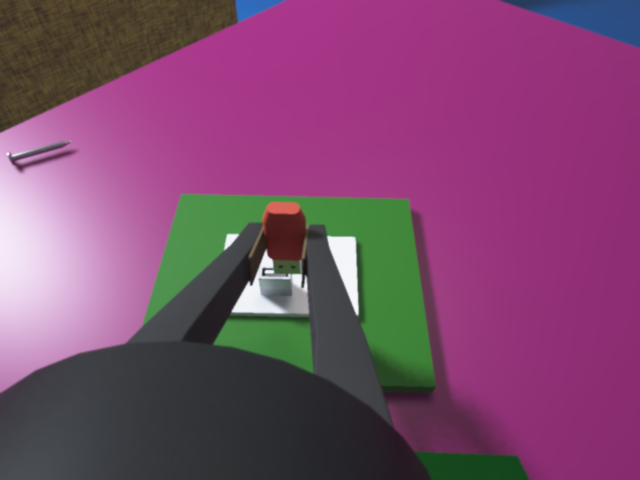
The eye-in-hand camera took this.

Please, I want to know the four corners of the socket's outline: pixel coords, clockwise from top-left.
(262, 267), (289, 268), (288, 277), (261, 276)
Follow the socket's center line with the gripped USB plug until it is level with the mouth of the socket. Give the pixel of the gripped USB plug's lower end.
(288, 285)
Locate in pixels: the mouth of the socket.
(275, 272)
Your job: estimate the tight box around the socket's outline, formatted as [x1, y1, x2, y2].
[261, 267, 289, 277]
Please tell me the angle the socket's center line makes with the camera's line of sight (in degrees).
35 degrees
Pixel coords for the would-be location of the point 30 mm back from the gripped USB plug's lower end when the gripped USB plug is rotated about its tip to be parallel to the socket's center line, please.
(284, 225)
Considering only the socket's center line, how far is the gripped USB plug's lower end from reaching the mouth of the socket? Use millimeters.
11.9 mm
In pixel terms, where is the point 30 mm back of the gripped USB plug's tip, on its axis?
(284, 225)
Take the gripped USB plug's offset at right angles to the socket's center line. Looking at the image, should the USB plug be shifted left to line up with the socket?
Yes
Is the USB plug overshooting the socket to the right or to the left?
right
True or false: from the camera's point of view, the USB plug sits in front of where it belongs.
True
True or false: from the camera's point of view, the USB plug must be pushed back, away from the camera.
True
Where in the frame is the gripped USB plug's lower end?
(287, 270)
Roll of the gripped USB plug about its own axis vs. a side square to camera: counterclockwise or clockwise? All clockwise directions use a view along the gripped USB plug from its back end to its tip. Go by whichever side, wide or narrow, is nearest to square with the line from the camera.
clockwise
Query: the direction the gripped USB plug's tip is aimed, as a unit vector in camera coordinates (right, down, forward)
[-0.01, 0.63, 0.78]
